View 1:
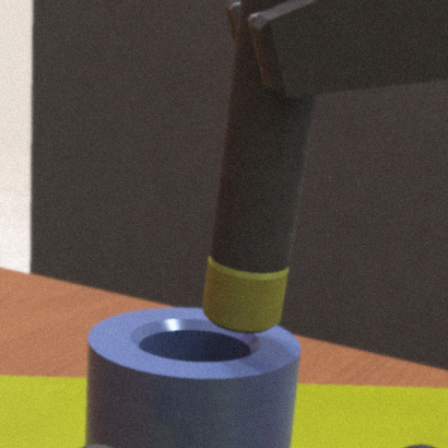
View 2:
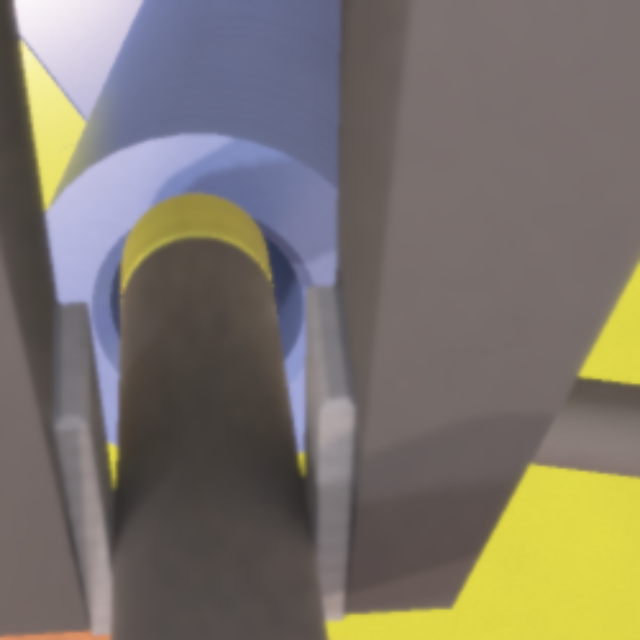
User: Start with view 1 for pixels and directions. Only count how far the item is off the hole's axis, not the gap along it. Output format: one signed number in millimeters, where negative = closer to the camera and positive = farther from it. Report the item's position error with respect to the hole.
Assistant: 1.4
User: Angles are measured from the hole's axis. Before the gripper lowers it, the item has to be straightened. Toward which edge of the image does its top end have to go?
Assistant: Left
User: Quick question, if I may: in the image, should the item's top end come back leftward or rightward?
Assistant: It should come back 3° leftward.
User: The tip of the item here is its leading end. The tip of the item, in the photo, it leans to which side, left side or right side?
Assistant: left
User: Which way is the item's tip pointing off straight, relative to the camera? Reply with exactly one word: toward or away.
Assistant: away
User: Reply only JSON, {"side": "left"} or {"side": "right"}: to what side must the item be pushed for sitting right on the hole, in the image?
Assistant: {"side": "left"}
